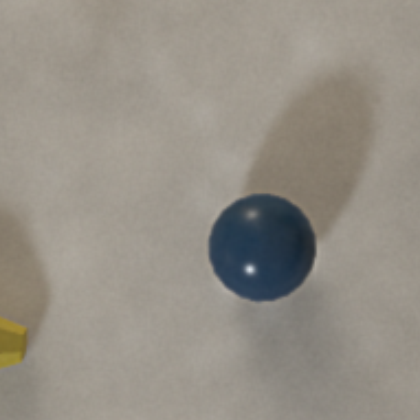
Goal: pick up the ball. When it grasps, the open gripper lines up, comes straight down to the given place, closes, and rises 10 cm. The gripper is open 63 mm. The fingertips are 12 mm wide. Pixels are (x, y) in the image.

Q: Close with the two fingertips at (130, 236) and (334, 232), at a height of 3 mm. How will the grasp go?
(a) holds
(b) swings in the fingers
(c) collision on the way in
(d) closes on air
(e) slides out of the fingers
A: a
